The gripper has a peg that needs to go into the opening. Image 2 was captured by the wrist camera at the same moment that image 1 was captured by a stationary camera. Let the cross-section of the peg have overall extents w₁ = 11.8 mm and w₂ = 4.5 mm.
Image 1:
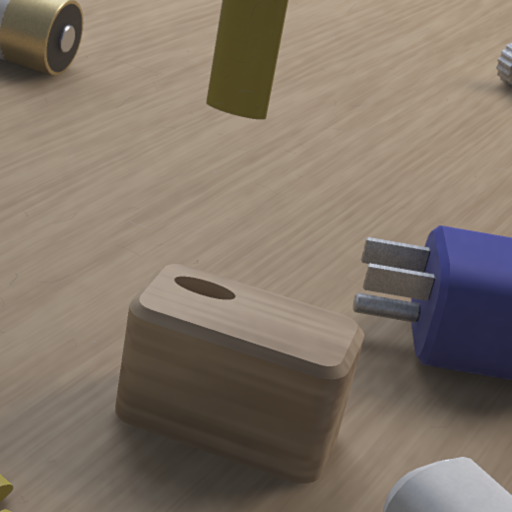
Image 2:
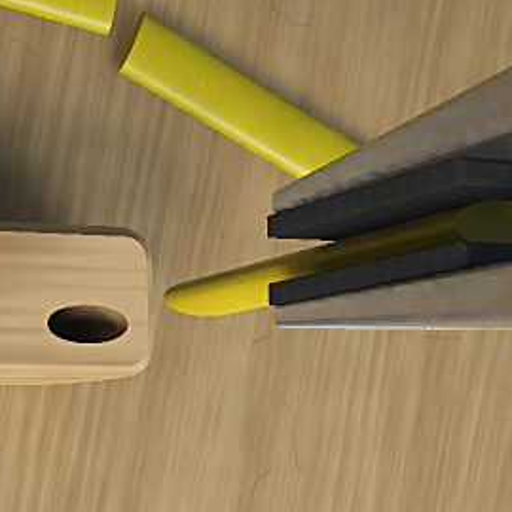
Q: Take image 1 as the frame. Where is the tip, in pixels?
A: [235, 110]
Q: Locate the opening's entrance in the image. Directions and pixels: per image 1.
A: [204, 287]
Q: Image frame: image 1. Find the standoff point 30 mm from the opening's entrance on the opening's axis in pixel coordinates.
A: [228, 153]
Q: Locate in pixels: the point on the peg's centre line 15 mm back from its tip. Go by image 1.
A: [249, 33]
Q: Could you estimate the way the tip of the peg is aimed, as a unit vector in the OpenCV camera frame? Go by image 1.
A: [-0.14, 0.85, 0.51]
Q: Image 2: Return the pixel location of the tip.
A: [206, 298]
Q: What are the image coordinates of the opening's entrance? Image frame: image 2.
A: [88, 324]
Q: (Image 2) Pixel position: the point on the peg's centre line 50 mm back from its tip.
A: [453, 239]
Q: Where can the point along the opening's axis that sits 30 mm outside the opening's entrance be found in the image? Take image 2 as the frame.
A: [175, 305]
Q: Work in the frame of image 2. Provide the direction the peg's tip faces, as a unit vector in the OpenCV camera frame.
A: [-0.41, -0.01, 0.91]
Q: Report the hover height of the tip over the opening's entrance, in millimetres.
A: 38.9 mm
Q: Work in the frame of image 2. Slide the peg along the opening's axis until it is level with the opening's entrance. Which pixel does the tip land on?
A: [88, 323]
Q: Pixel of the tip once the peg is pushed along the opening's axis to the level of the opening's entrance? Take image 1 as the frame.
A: [204, 288]
